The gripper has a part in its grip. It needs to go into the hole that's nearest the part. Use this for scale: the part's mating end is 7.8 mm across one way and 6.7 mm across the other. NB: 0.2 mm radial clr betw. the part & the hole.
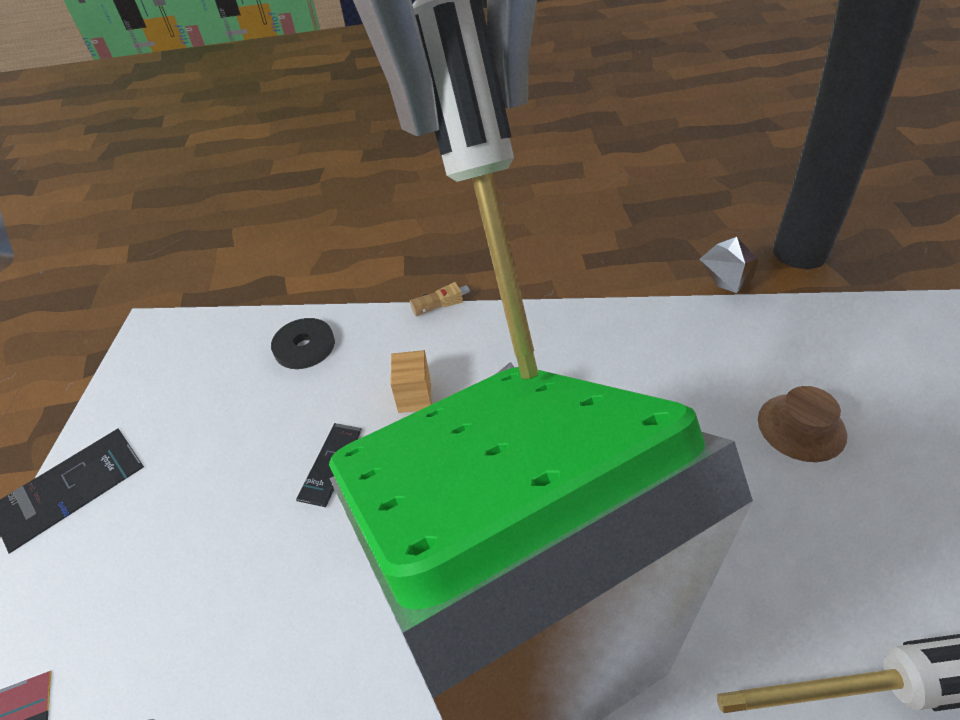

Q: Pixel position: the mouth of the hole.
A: [544, 387]
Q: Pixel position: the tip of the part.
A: [530, 376]
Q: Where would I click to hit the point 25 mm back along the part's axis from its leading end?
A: [515, 315]
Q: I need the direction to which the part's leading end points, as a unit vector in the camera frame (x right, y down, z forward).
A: [0.24, 0.93, 0.27]
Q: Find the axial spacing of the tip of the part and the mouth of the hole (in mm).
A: 4.2
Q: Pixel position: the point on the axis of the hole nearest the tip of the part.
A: [541, 377]
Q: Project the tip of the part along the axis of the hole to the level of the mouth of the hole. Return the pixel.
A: [533, 386]
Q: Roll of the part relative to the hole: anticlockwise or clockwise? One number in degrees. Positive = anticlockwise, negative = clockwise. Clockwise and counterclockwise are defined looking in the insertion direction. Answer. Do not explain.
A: 3
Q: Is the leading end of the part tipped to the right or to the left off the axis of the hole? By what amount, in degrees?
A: 7° left
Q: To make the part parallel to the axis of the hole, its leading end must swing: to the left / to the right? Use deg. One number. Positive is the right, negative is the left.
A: 7
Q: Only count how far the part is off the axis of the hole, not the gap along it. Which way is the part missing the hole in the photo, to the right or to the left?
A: It's missing it to the left.
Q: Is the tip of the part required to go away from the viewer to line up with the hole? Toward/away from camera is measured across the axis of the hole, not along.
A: no
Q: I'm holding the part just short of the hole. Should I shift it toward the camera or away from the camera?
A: I should shift it toward the camera.
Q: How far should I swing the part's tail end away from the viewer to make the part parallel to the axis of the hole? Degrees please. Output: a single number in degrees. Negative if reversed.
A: 3
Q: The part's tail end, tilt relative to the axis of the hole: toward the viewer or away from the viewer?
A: toward
